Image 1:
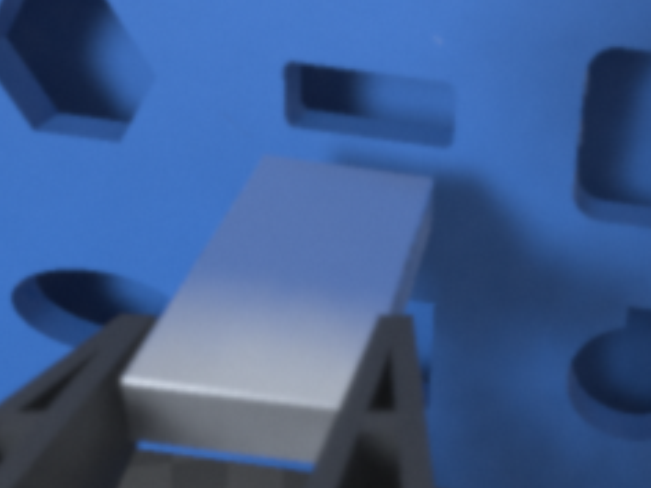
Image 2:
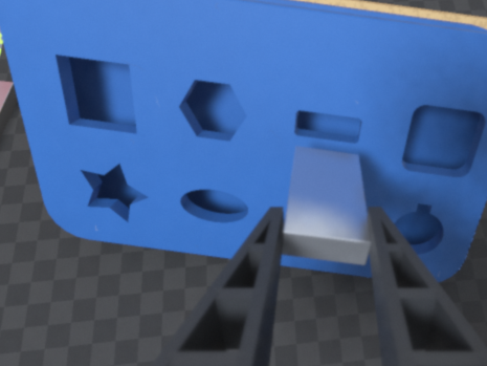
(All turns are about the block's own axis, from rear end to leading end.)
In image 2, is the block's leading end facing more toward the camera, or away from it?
Away
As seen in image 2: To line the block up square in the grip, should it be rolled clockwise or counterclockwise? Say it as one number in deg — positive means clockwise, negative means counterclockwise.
-9
